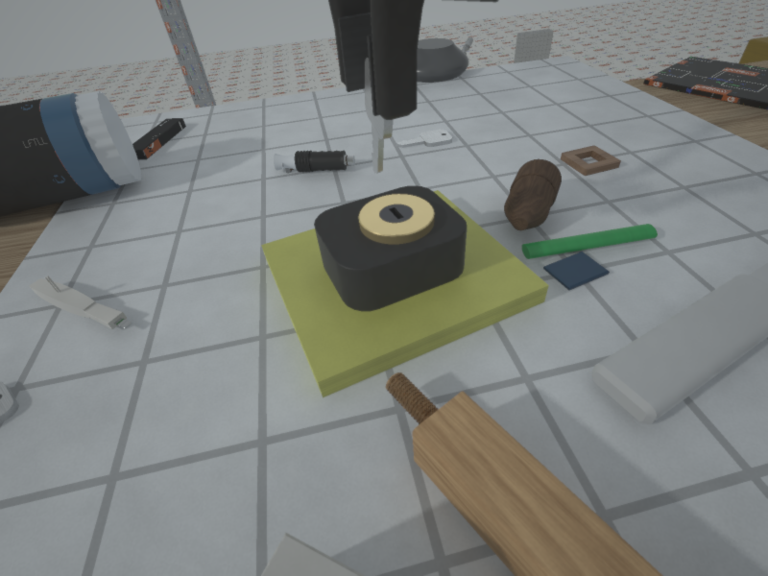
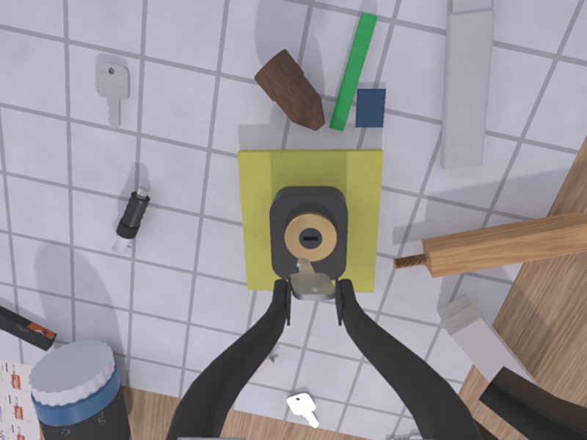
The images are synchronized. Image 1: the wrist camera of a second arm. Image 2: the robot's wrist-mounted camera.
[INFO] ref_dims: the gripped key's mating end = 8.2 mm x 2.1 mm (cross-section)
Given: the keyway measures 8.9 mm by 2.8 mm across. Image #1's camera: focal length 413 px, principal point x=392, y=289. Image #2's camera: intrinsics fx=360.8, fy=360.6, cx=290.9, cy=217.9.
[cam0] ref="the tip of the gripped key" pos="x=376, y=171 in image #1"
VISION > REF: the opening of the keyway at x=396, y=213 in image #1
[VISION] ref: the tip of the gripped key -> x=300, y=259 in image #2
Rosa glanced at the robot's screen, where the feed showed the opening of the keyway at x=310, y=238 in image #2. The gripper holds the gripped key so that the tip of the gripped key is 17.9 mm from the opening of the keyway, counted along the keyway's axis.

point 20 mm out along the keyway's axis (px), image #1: x=393, y=168
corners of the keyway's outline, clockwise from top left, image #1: x=388, y=209, x=394, y=207, x=404, y=217, x=397, y=219
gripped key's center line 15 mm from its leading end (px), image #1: x=377, y=137
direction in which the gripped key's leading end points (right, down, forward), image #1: [-0.05, 0.57, 0.82]
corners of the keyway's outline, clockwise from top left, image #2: x=303, y=236, x=318, y=236, x=317, y=240, x=303, y=240
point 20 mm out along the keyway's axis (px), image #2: x=309, y=253
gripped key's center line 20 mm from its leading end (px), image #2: x=307, y=276
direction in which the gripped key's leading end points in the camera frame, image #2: [-0.16, -0.33, 0.93]
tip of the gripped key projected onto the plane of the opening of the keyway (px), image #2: x=302, y=245
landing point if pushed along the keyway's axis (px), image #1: x=380, y=210
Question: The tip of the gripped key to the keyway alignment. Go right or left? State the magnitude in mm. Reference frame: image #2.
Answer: 5 mm right
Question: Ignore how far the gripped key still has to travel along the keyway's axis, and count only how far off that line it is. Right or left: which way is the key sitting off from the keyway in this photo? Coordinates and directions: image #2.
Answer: left
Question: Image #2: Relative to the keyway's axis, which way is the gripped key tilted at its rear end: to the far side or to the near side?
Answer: near side
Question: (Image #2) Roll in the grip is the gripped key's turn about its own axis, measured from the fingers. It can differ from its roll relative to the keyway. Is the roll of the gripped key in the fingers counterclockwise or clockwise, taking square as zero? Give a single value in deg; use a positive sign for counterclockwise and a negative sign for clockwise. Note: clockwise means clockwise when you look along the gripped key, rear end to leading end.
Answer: -6
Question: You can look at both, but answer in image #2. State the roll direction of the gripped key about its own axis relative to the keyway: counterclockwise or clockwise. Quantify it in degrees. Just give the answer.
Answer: 6 degrees clockwise
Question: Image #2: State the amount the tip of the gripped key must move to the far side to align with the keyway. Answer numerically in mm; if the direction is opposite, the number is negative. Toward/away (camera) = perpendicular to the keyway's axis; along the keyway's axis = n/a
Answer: -5
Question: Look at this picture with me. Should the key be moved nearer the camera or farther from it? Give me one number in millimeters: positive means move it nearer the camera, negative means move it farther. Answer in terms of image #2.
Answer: +5 mm
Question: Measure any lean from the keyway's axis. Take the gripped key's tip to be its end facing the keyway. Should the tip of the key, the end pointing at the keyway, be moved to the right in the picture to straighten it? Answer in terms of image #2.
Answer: Yes
